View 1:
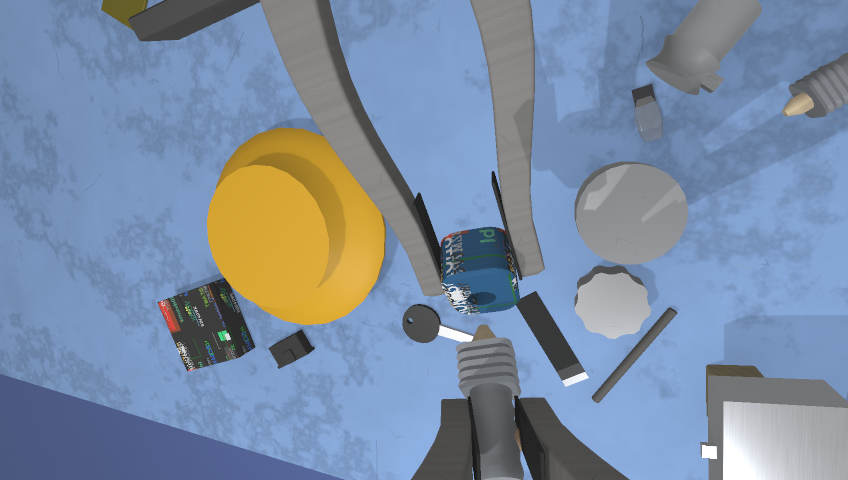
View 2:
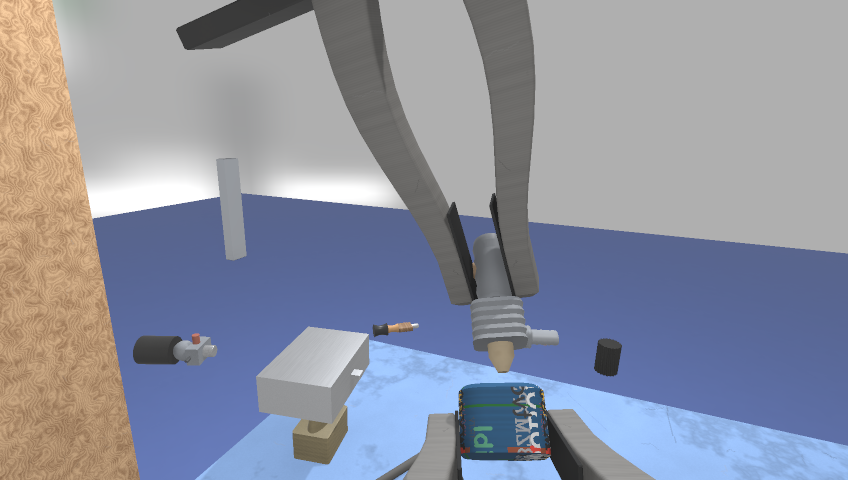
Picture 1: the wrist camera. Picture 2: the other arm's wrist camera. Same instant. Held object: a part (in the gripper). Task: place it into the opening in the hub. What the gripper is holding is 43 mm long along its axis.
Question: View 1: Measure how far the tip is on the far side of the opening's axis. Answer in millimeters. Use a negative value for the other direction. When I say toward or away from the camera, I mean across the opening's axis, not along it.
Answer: 4.6
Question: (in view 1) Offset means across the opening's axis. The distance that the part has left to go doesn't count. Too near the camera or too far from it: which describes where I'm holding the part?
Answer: Too far from it.
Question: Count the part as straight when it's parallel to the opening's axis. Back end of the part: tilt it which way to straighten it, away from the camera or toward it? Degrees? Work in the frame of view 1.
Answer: Away from the camera, 3°
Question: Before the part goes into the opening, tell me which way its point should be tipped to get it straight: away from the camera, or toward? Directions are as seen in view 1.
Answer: Toward
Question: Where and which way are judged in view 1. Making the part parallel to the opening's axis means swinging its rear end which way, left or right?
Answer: Left
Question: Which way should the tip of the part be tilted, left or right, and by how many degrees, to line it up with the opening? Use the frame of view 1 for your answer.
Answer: Right, 2 degrees
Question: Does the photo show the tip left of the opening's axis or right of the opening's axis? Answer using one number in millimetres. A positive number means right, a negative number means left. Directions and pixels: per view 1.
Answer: -0.3
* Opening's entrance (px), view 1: [481, 299]
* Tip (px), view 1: [483, 326]
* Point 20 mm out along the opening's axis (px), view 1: [487, 361]
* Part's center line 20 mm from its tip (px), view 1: [490, 390]
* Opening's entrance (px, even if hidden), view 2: [501, 394]
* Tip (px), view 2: [503, 372]
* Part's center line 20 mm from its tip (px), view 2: [496, 308]
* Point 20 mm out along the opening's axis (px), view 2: [497, 326]
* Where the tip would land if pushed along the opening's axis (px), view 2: [505, 397]
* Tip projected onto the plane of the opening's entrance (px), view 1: [481, 305]
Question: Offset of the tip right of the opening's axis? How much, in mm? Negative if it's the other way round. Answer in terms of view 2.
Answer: 0.9
